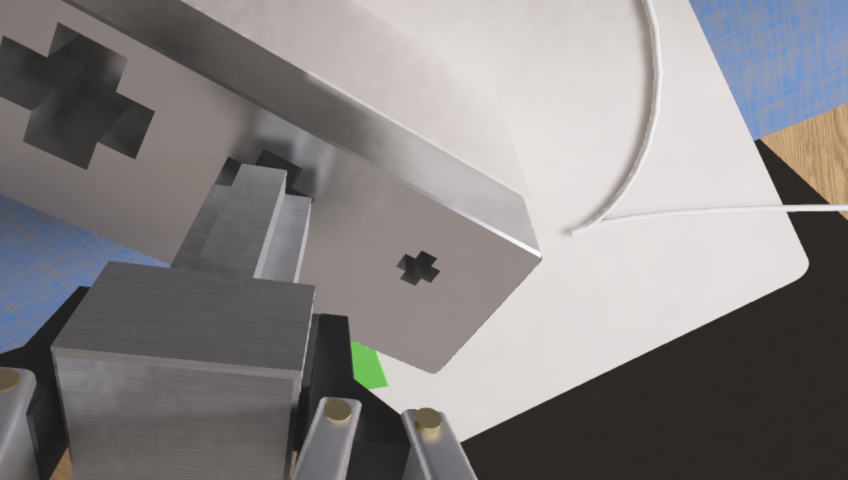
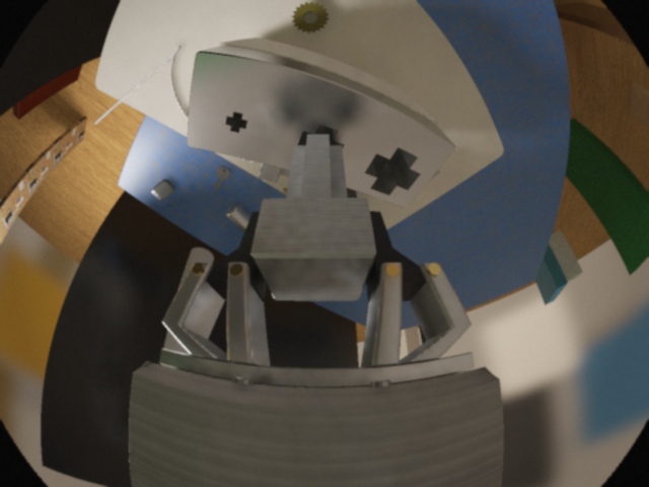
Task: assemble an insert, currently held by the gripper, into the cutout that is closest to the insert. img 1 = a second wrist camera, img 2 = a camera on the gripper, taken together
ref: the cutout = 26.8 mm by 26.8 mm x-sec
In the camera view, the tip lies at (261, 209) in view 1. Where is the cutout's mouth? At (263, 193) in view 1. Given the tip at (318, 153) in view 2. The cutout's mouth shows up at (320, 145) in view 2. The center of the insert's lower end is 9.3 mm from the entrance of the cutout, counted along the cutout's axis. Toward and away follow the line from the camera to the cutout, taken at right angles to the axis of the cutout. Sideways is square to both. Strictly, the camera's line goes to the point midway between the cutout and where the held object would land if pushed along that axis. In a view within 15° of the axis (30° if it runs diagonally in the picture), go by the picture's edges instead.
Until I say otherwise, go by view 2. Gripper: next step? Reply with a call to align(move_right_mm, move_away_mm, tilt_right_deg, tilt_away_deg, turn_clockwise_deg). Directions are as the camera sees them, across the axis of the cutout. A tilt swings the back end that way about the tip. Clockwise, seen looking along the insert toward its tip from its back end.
align(1.1, -0.7, 1, -3, 22)
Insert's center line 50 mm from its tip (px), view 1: (221, 326)
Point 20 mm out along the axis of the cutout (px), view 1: (249, 232)
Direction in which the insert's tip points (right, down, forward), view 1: [-0.06, -0.54, 0.84]
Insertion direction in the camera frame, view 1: [-0.04, -0.58, 0.81]
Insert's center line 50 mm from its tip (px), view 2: (316, 218)
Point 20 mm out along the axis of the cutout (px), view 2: (320, 162)
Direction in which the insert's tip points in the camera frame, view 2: [0.00, -0.82, 0.57]
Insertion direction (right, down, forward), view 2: [-0.01, -0.79, 0.61]
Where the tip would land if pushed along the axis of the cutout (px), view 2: (318, 146)
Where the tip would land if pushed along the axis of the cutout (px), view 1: (267, 192)
